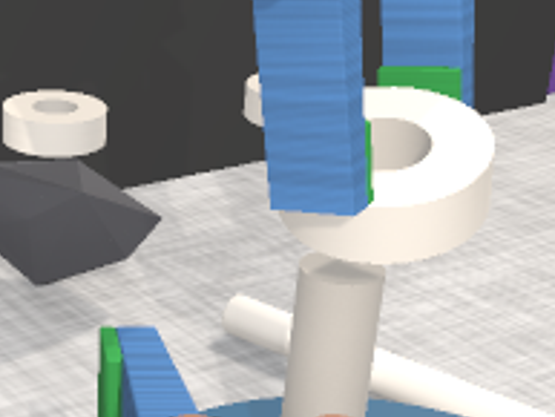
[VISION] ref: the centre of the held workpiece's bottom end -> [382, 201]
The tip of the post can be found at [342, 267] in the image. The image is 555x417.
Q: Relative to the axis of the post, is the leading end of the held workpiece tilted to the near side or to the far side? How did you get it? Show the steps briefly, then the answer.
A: If it were straight, the held workpiece would be seen about 69° from end-on
It's seen about 54° from end-on
Its top leans 69 - 54 = 15° to the near side, so its leading end points to the far side
Final answer: far side

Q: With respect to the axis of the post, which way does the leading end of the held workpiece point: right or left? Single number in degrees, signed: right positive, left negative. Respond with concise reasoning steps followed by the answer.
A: Leading end at [382, 201]
10 mm back along its center line: [383, 155]
If it were straight, that would be at [389, 148]
The difference has a component of 5.7 px left
At about 5.81 px/mm, that's 5.7 / 5.81 = 1.0 mm
Its top leans asin(1.0 / 10) = 6° that way, so its leading end points right
Final answer: +6
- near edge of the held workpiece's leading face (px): [377, 265]
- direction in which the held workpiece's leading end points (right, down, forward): [0.15, 0.75, 0.64]
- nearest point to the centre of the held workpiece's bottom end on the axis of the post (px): [351, 193]
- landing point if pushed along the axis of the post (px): [371, 275]
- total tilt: 17°
